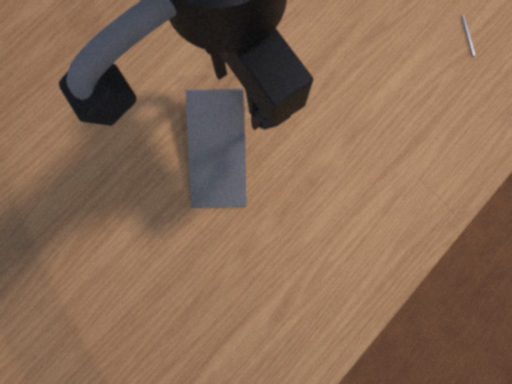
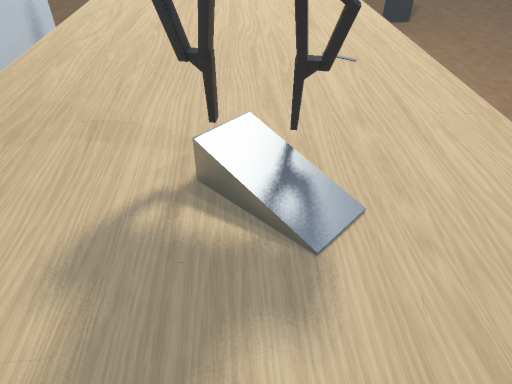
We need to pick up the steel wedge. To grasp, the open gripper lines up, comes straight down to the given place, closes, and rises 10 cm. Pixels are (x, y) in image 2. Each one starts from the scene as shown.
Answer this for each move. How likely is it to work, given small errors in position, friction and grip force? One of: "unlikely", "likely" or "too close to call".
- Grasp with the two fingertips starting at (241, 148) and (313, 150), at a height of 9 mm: unlikely
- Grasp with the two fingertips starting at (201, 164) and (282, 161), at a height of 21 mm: unlikely
